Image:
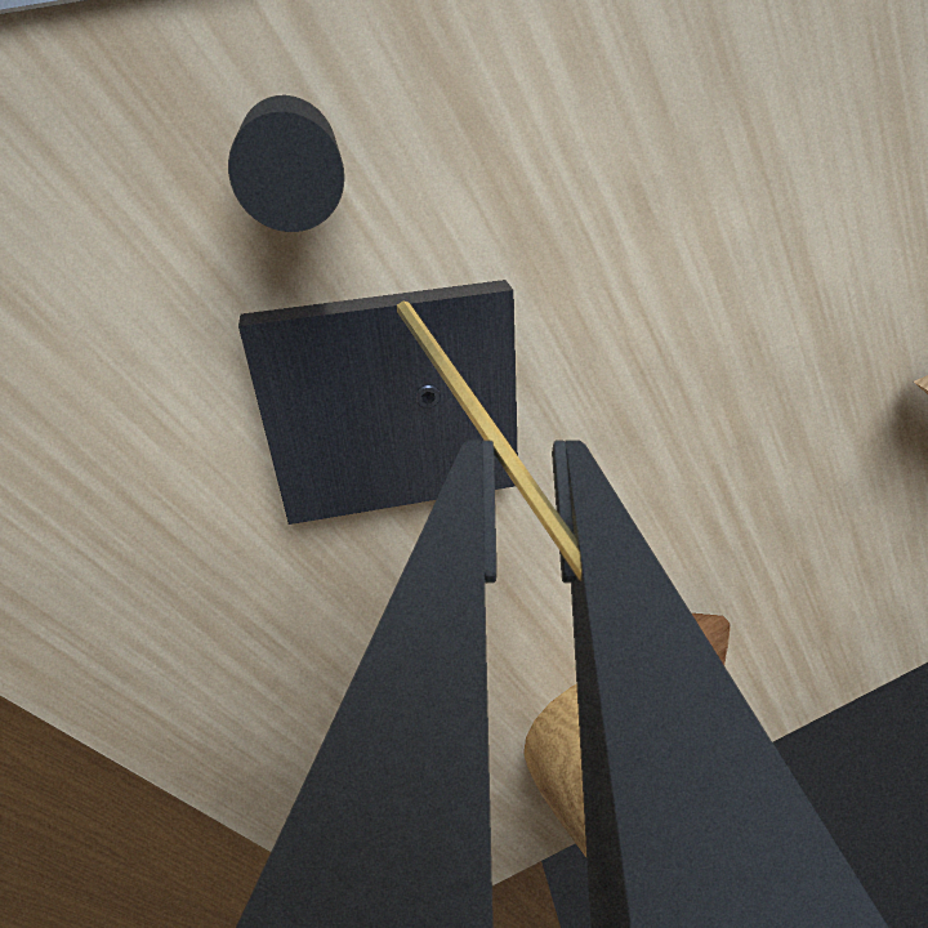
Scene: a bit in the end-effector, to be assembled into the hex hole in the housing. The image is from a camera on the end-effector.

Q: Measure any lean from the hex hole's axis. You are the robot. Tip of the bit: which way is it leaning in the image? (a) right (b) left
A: b
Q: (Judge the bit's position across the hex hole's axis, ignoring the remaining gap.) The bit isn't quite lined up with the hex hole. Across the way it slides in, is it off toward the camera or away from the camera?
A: toward
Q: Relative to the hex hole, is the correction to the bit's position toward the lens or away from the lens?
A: Away from the lens
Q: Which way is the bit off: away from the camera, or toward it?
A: toward
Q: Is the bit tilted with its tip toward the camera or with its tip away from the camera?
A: It's tilted 19° with its tip toward the camera.
